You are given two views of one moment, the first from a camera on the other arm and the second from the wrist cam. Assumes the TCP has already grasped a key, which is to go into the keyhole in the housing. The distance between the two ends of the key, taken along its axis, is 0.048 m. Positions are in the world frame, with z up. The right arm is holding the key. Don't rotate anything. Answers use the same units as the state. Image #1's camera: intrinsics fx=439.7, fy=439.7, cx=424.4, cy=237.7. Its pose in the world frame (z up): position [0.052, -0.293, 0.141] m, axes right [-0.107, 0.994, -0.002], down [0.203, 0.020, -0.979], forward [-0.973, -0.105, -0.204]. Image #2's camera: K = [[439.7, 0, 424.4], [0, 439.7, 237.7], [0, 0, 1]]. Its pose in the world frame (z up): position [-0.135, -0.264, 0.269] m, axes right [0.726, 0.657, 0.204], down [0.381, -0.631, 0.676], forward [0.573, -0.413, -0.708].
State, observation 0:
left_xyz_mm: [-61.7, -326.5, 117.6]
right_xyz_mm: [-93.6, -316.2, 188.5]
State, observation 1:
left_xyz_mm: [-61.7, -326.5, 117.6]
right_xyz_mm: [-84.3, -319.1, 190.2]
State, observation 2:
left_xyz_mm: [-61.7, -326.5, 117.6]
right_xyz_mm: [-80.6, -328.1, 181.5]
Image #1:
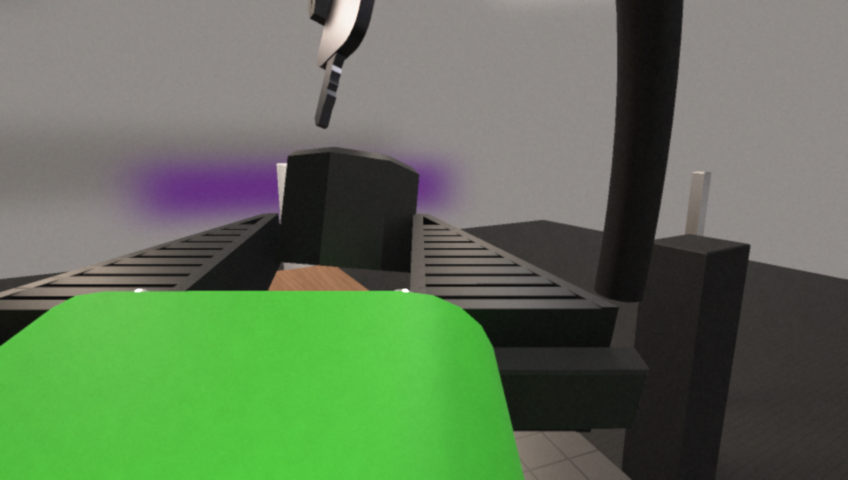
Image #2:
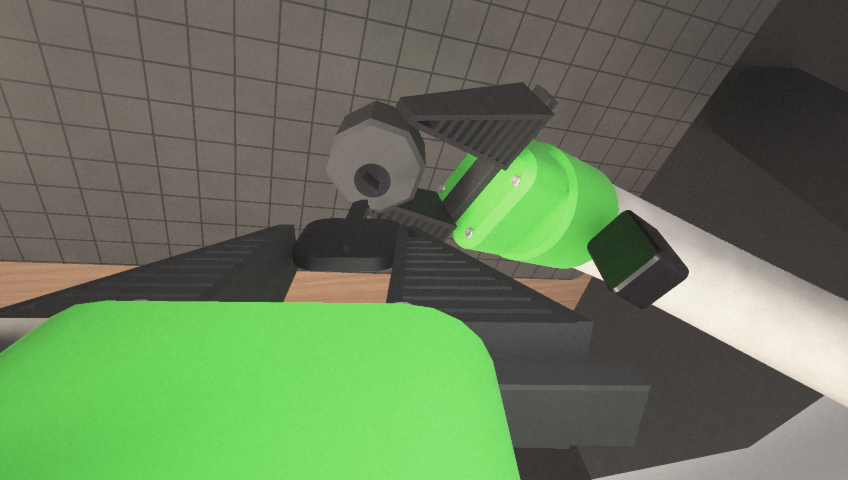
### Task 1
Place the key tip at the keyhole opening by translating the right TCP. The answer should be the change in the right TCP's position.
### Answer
[1.4, 4.4, -9.4]
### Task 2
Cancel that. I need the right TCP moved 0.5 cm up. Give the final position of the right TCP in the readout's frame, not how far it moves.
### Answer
[-80.6, -328.1, 186.5]
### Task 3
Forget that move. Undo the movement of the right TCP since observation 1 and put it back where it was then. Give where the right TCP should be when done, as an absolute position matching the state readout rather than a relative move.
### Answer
[-84.3, -319.1, 190.2]
